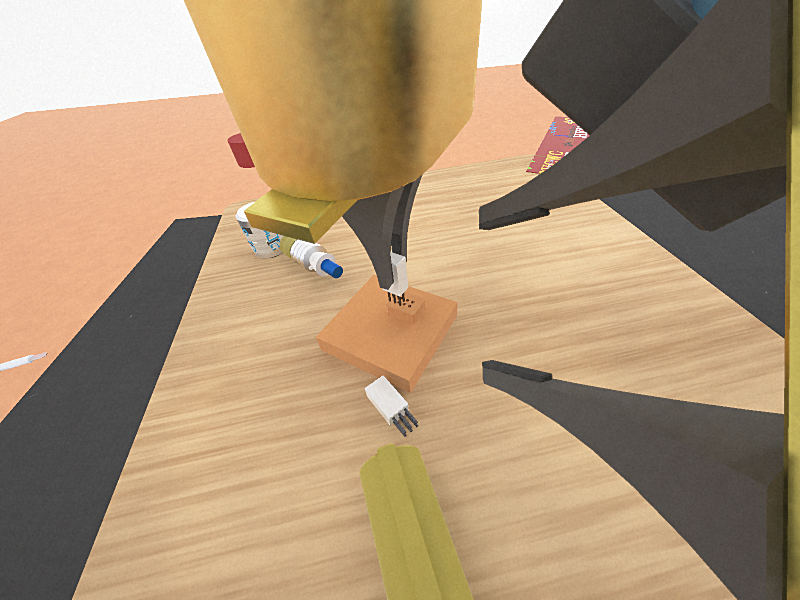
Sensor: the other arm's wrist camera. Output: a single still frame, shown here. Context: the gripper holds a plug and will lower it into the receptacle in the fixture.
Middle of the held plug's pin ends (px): (396,300)
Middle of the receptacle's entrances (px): (405,302)
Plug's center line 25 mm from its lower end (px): (392,265)
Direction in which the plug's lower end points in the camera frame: [0.07, 0.71, 0.70]
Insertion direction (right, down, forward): [0.07, 0.70, 0.71]
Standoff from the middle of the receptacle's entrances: 3.2 mm
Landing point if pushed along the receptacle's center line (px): (397,304)

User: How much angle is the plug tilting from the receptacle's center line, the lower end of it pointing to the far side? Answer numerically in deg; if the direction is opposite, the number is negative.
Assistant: -1

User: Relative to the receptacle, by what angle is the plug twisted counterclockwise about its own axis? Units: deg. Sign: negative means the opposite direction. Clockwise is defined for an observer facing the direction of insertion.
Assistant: -3

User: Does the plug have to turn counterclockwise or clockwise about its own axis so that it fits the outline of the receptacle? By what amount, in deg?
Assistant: Counterclockwise, 3°
